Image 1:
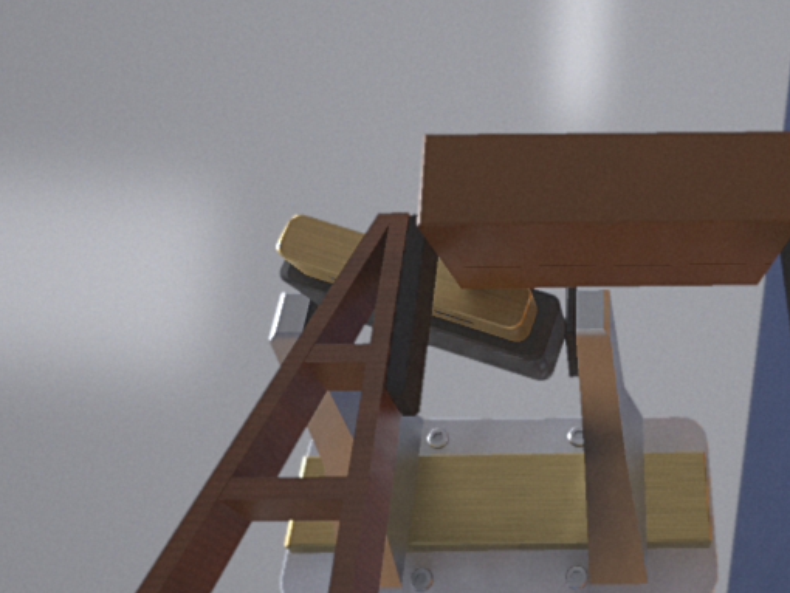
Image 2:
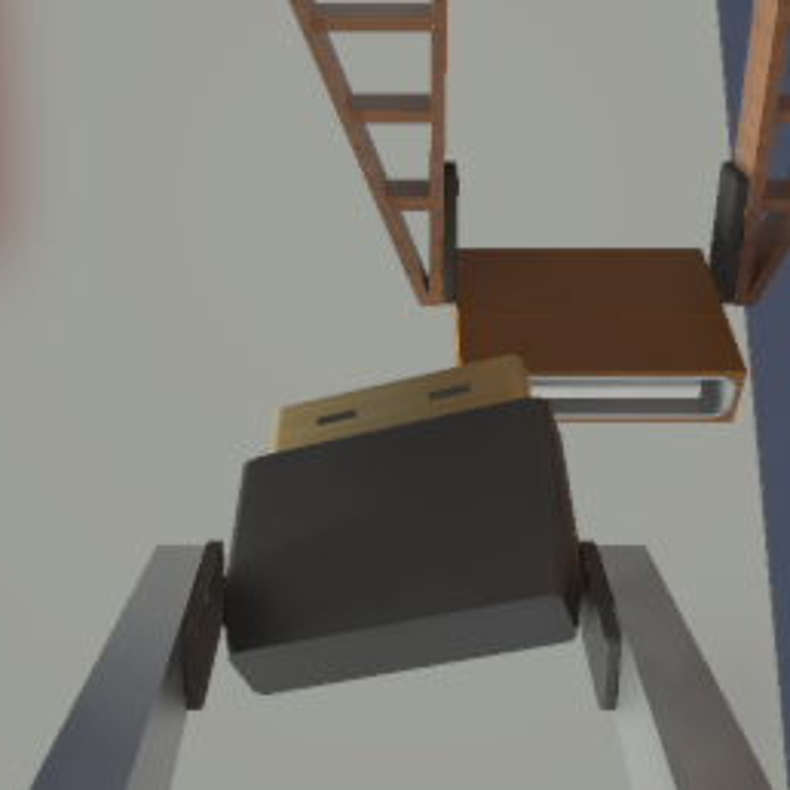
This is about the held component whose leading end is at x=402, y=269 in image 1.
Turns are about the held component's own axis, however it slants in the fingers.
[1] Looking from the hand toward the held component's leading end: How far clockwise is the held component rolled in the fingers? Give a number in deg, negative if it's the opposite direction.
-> -18

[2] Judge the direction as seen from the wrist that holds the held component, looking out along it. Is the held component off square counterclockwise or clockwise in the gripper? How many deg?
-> 18 degrees counterclockwise

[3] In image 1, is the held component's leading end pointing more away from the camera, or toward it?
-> toward

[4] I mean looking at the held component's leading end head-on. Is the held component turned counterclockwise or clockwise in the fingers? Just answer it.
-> clockwise
